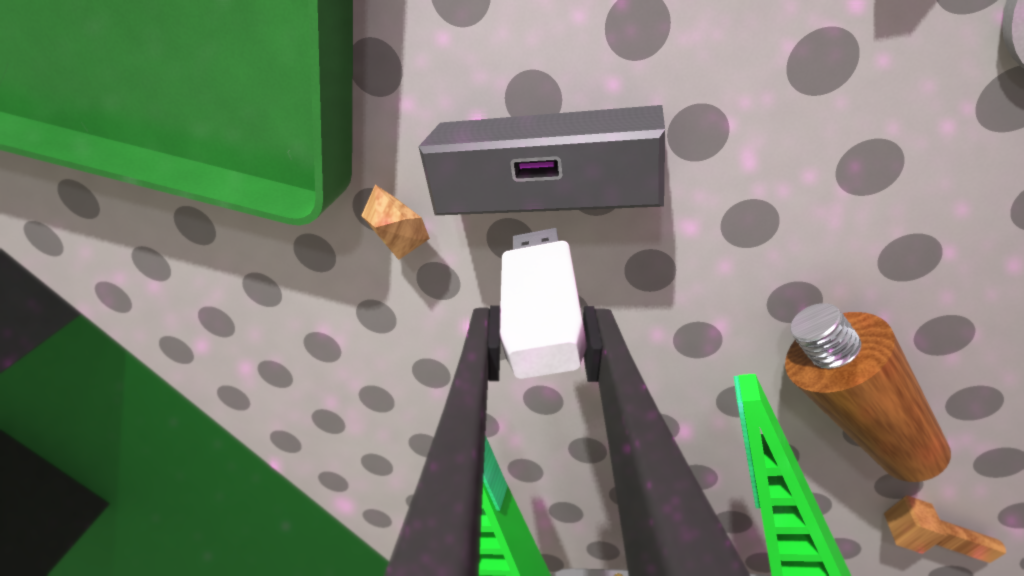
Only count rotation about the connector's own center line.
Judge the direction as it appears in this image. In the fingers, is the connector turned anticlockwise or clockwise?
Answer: Anticlockwise
